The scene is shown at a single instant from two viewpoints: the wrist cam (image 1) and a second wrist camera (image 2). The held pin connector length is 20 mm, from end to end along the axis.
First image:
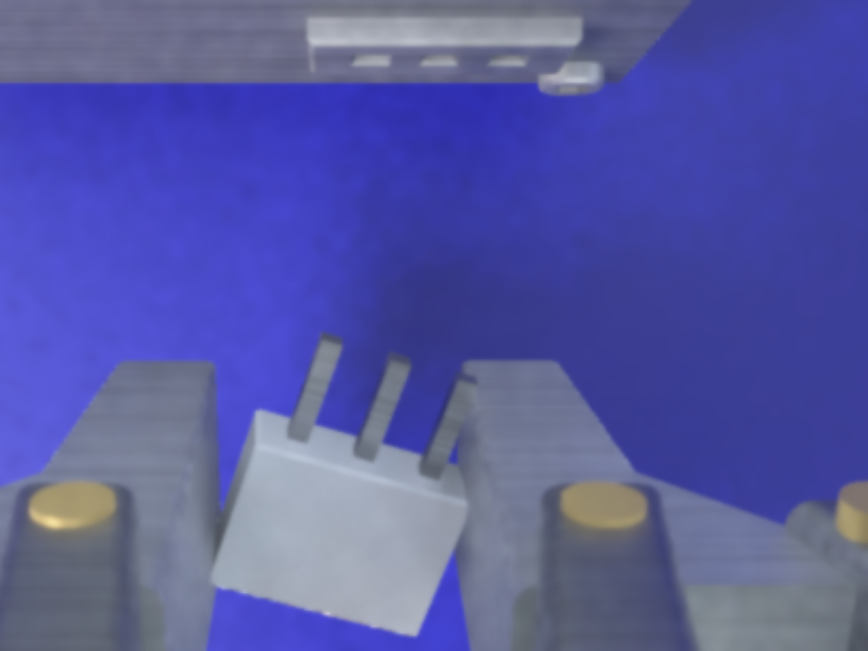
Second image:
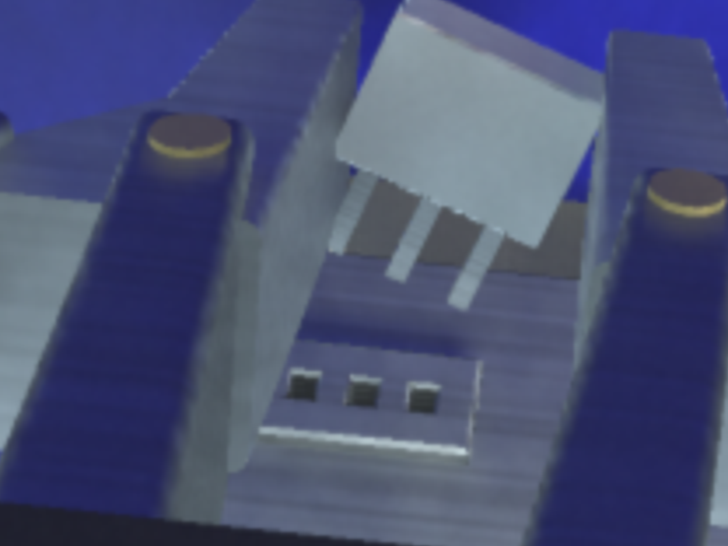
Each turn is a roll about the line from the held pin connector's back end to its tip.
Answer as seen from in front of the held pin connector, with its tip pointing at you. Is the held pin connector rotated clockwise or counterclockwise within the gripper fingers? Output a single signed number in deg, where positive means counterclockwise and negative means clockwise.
+2
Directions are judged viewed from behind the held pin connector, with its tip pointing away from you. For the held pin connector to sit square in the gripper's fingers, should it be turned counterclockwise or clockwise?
counterclockwise
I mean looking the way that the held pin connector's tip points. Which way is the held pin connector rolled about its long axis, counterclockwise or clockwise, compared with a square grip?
clockwise
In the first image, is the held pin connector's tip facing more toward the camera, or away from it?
toward
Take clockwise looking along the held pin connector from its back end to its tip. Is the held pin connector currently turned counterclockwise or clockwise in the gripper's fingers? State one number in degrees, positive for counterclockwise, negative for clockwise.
-2
